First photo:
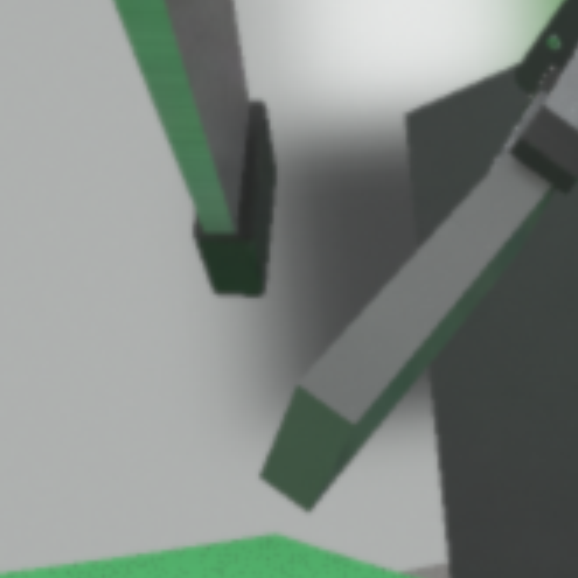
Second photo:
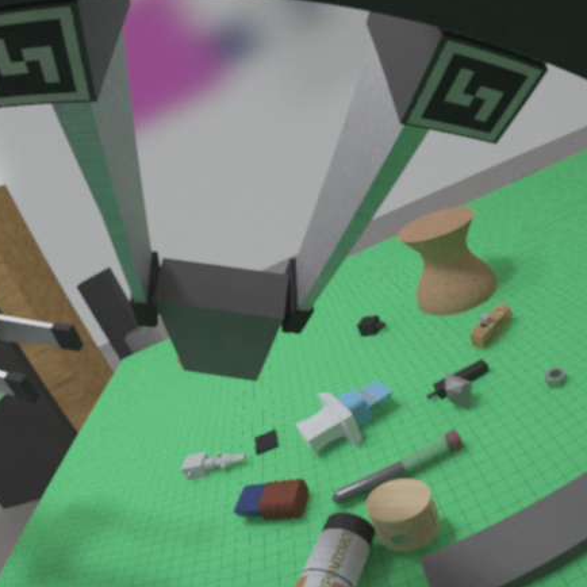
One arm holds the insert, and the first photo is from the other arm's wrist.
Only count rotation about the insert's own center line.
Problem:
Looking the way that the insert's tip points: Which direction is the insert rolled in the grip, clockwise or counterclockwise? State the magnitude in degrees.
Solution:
Clockwise, 7°
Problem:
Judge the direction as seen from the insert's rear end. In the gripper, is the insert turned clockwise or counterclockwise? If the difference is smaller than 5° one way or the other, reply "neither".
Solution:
Clockwise
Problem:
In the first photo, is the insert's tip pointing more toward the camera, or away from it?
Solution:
Toward
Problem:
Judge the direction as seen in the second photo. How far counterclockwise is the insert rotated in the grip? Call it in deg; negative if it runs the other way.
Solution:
-7
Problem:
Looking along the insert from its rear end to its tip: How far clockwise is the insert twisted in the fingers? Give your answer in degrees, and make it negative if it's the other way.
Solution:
+7
